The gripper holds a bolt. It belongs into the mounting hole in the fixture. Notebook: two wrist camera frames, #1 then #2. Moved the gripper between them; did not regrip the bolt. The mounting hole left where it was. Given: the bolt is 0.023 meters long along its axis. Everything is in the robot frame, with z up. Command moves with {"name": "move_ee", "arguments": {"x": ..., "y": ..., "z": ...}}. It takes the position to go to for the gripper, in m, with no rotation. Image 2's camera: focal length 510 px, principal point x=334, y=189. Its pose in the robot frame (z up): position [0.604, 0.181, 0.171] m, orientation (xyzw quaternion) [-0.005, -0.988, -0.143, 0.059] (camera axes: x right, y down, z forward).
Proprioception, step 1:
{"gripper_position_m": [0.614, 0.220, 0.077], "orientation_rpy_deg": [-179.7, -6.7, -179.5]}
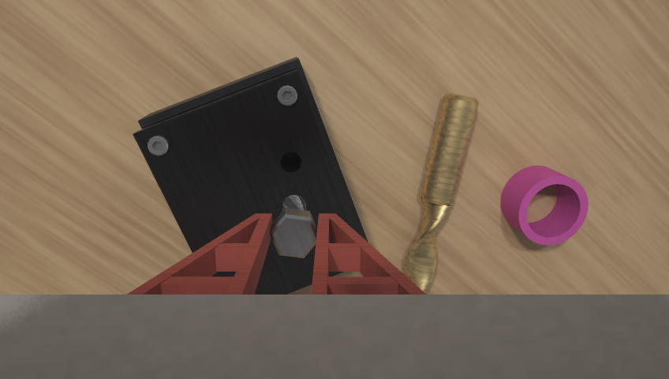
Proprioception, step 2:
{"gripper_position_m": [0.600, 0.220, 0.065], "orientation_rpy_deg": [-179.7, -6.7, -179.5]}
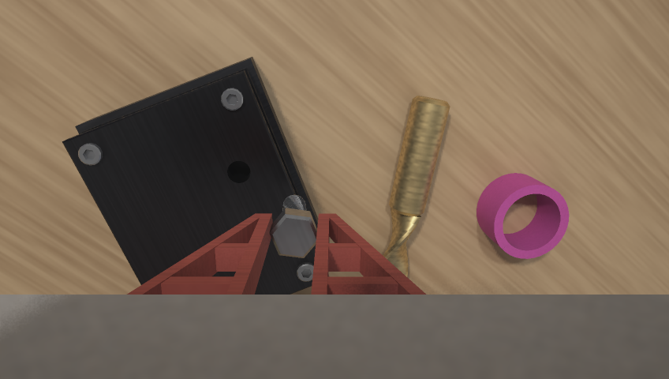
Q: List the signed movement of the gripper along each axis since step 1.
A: [-0.014, 0.000, -0.012]
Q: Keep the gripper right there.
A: {"name": "move_ee", "arguments": {"x": 0.600, "y": 0.220, "z": 0.065}}
